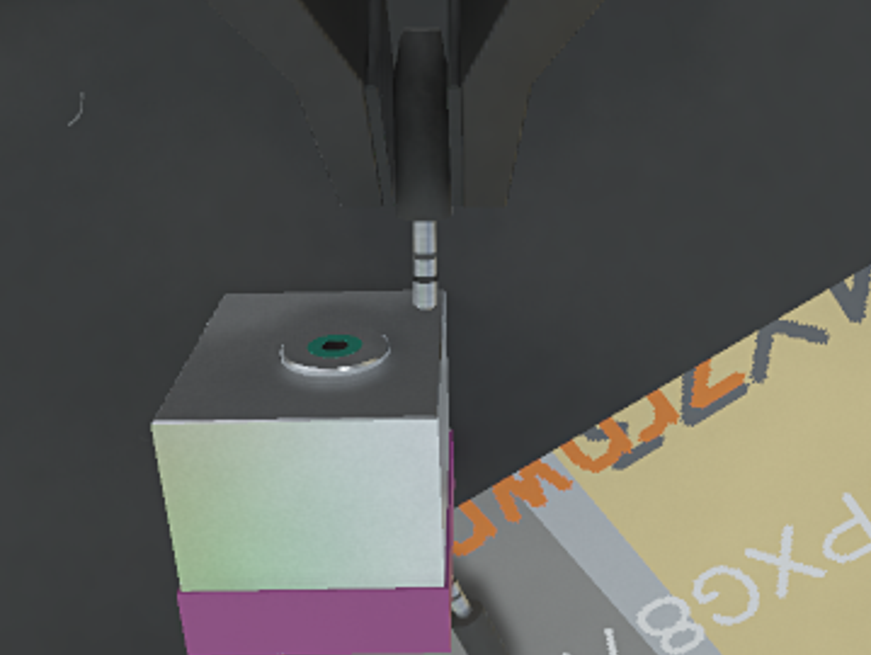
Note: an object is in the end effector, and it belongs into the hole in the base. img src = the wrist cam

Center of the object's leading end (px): [425, 306]
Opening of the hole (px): [334, 345]
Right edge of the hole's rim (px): [348, 344]
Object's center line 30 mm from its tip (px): [422, 100]
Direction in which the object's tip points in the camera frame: [0.00, 0.92, 0.40]
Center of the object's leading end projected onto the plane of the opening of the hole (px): [428, 365]
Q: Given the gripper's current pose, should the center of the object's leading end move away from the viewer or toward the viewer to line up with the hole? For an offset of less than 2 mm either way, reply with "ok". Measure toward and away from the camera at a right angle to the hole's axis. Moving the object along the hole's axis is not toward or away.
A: Away
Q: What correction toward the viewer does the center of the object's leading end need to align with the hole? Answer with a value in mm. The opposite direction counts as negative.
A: -9.4
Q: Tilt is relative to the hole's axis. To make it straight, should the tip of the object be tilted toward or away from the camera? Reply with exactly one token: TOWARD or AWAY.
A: AWAY
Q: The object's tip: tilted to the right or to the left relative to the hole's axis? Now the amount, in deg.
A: Left, 2°
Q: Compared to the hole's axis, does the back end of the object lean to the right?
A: Yes
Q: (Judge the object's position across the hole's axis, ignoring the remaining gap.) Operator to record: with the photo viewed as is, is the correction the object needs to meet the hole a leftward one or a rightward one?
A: Leftward
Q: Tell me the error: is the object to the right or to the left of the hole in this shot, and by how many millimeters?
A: To the right, 14.3 millimeters
